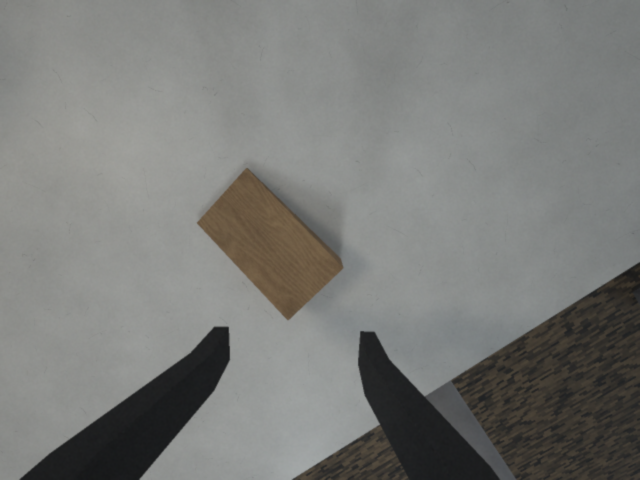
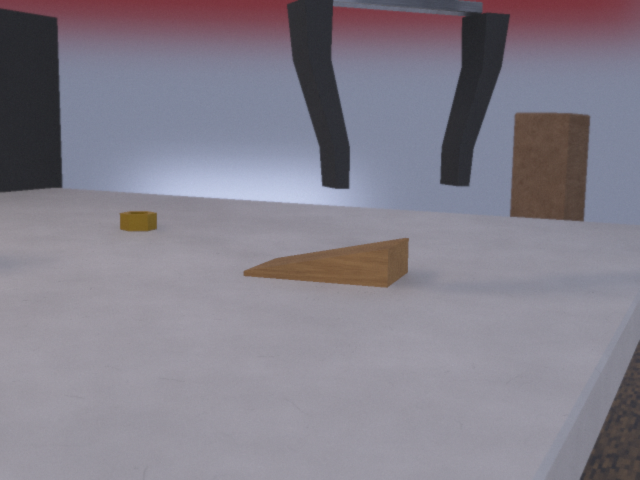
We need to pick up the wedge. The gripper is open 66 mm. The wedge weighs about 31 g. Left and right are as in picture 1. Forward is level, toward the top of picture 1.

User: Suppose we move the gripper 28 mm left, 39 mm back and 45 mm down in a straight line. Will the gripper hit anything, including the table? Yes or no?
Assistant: No
